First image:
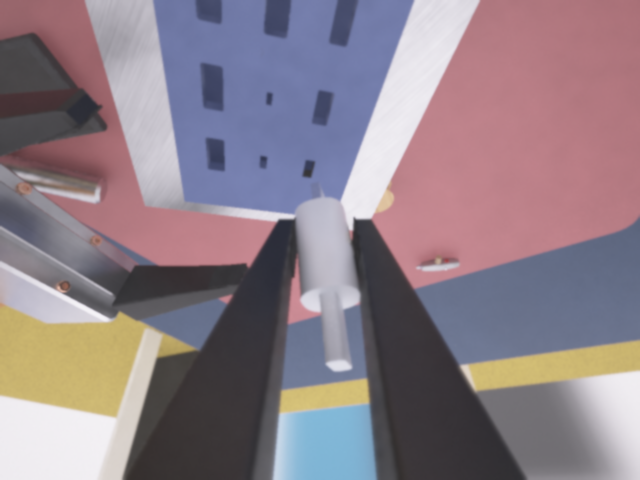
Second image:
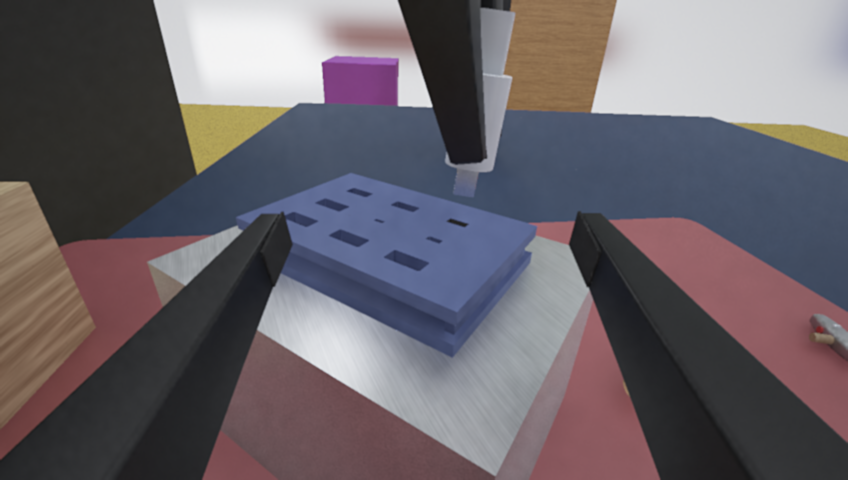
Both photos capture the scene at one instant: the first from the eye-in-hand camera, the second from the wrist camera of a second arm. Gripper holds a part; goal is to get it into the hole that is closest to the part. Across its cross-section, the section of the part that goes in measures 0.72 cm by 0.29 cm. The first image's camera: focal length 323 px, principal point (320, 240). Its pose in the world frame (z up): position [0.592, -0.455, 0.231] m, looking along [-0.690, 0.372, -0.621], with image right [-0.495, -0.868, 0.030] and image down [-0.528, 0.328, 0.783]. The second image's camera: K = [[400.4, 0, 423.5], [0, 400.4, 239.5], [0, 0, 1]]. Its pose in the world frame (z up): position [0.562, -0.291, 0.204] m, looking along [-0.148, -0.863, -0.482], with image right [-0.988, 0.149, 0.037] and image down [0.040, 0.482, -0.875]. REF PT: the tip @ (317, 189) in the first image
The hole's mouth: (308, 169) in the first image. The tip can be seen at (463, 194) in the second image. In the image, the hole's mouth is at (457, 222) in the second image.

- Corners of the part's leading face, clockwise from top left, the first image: (310, 183), (318, 181), (324, 195), (316, 197)
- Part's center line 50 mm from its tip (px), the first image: (335, 336)
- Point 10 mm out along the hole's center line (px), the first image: (308, 188)
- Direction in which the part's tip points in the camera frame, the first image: [-0.10, -0.82, 0.56]
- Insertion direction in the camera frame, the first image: [-0.03, -0.78, 0.62]
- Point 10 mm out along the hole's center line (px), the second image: (459, 197)
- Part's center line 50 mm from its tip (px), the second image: (492, 37)
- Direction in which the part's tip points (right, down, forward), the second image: [-0.13, 0.89, 0.45]
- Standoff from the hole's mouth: 10.0 mm
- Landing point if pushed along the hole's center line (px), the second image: (461, 219)
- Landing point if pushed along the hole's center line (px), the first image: (316, 170)

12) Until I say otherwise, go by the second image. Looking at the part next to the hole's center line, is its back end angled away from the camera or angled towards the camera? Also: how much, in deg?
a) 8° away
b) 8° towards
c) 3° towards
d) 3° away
d

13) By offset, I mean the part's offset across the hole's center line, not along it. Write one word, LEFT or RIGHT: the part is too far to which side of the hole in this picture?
RIGHT

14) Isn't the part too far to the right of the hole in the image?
Yes

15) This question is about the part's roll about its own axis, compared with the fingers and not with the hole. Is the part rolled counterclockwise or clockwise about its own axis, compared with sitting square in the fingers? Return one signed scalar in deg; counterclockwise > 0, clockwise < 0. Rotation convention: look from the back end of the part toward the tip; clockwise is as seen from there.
+14

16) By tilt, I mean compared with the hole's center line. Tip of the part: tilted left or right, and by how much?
Left by 5°

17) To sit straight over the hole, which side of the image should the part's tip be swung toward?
Right

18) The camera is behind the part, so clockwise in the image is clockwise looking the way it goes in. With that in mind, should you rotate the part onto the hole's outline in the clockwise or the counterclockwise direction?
Rotate it in the clockwise direction.

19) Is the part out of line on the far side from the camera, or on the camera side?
On the far side from the camera, 2.7 mm.

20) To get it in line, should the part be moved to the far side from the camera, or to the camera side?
To the camera side, 2.7 mm.

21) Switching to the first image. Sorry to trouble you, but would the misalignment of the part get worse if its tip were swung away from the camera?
No

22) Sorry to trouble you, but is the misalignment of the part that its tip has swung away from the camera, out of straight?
No
